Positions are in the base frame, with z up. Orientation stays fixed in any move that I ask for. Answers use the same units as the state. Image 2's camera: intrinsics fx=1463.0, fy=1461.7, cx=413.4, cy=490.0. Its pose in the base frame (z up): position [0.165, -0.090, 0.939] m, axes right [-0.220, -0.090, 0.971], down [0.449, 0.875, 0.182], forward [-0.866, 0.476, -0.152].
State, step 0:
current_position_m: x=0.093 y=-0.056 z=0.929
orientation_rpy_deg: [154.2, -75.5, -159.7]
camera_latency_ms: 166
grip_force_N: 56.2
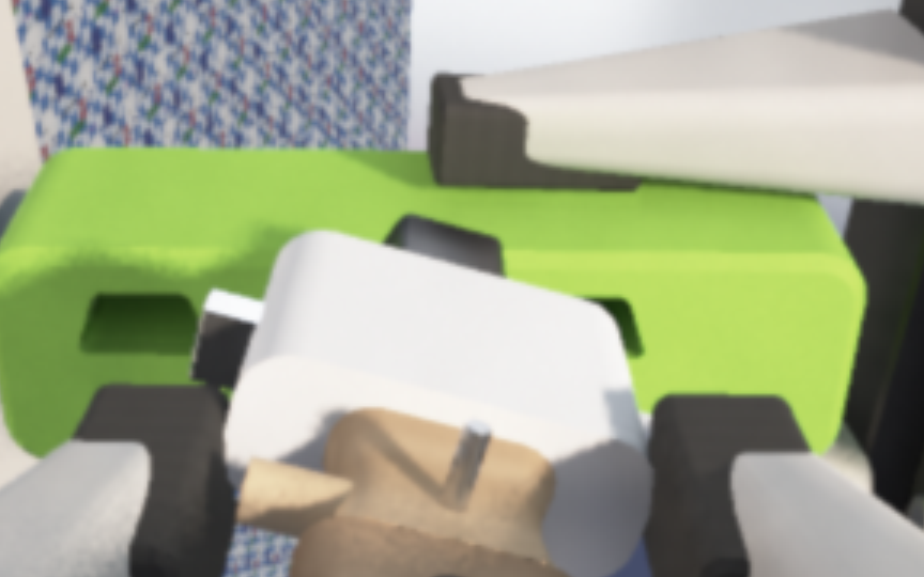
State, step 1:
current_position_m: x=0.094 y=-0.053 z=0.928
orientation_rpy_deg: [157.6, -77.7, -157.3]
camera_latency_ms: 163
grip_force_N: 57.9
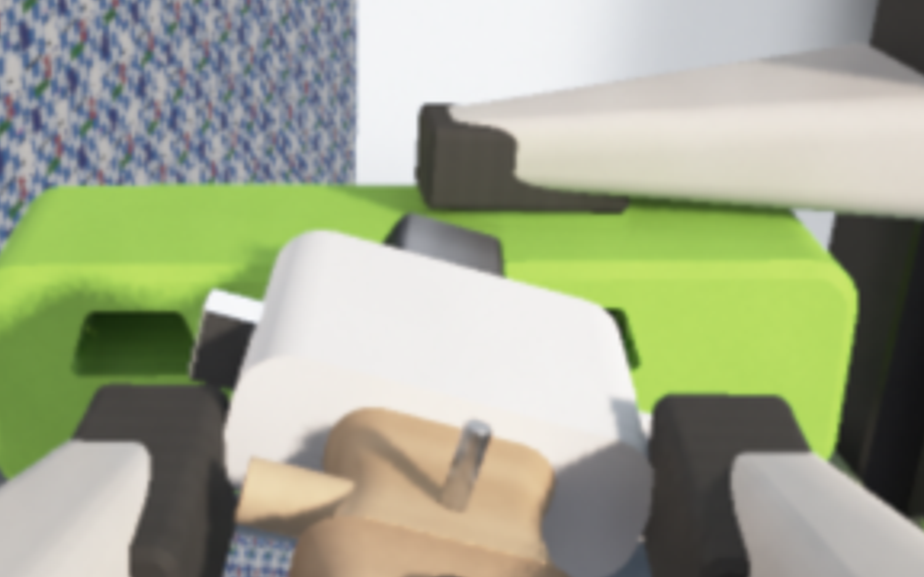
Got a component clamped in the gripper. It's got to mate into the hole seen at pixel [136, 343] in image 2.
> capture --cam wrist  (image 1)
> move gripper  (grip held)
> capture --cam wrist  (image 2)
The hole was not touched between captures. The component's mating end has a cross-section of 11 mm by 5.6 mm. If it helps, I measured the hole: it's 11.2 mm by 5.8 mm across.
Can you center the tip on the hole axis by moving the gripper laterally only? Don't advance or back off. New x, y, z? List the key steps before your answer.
Now at x=0.094 y=-0.053 z=0.928
Move by x=0.006 y=0.012 z=-0.023
x: 0.094 + 0.006 = 0.100
y: -0.053 + 0.012 = -0.041
z: 0.928 - 0.023 = 0.905
Answer: x=0.100 y=-0.041 z=0.905
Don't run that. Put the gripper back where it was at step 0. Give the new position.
x=0.093 y=-0.056 z=0.929
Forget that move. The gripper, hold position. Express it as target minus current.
x=0.000 y=0.000 z=0.000
